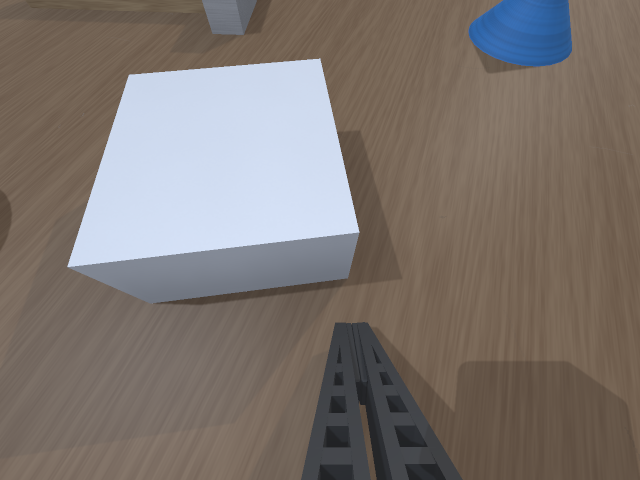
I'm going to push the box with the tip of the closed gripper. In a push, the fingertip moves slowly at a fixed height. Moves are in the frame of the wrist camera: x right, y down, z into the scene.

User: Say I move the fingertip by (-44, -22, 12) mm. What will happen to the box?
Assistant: It slides, and turns clockwise by about 15° (seen from above).
